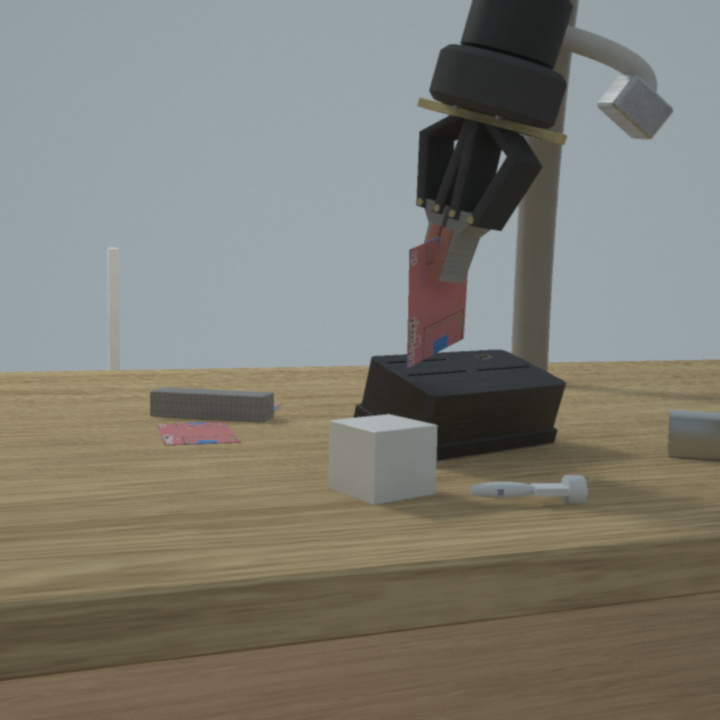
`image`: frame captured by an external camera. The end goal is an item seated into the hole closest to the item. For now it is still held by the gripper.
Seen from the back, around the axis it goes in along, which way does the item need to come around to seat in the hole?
Clockwise
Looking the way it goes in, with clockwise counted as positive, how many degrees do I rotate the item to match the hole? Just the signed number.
+7
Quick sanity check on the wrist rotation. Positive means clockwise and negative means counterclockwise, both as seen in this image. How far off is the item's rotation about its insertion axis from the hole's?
-7°
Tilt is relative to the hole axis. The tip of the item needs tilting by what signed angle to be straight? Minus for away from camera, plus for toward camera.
+16°
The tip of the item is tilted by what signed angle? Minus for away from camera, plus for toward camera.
-16°
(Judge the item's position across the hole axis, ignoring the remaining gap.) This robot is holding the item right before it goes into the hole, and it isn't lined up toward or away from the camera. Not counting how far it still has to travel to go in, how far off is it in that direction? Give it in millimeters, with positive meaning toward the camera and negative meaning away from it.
+6 mm
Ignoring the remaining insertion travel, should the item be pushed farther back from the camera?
Yes.
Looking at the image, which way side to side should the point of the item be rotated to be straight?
Left
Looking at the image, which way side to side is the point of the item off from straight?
Right
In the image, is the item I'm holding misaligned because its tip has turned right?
Yes
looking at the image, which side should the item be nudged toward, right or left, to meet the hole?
right
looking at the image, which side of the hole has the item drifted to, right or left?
left
